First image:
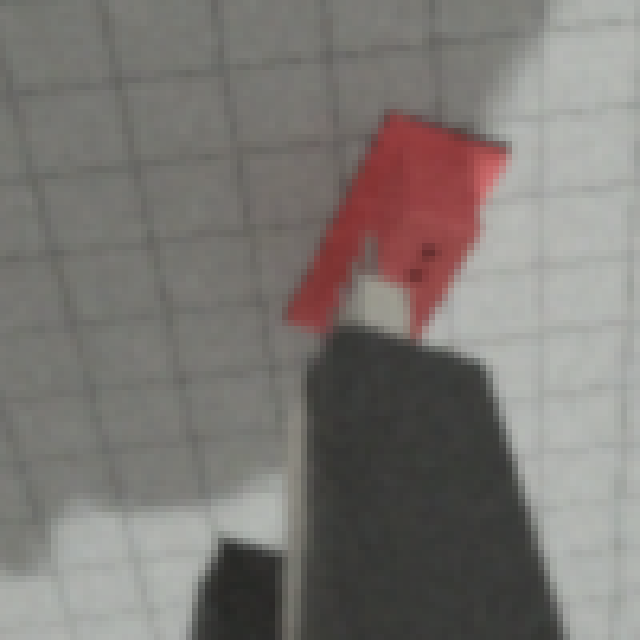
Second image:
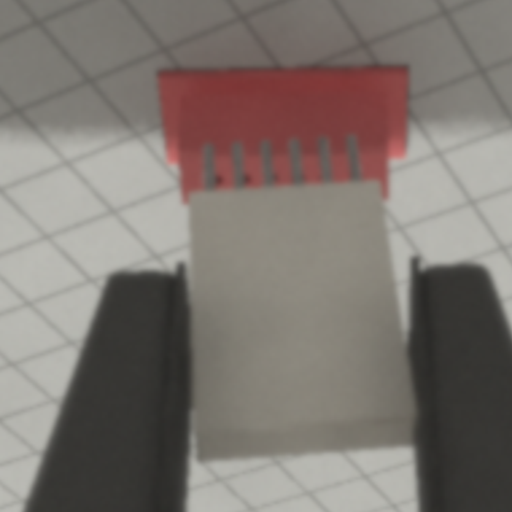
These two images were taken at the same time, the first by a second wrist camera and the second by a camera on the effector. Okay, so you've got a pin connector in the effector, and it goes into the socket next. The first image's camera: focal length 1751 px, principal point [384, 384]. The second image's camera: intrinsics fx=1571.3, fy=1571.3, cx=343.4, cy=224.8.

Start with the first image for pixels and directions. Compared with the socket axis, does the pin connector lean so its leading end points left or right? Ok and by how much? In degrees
1° left
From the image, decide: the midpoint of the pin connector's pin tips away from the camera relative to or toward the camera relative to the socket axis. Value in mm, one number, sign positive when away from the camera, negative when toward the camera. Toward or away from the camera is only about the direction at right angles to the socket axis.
-1.7
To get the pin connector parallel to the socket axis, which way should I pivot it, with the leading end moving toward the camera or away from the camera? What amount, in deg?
3° toward
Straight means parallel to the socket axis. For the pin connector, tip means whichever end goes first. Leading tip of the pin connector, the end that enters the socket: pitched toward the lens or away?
Away
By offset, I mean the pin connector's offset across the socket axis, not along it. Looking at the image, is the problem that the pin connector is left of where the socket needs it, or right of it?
It's left of it.
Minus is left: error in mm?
-4.5 mm
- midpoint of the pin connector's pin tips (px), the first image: [340, 300]
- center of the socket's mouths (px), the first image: [396, 309]
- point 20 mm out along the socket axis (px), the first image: [405, 489]
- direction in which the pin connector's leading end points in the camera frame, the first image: [-0.05, -0.64, 0.77]
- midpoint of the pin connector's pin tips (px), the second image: [279, 143]
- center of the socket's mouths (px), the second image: [284, 179]
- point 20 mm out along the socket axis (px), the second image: [283, 341]
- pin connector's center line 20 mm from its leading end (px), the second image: [294, 304]
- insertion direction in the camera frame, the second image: [-0.02, -0.69, 0.73]
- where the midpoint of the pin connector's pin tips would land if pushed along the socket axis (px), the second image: [279, 139]
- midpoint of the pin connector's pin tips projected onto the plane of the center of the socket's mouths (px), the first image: [340, 295]
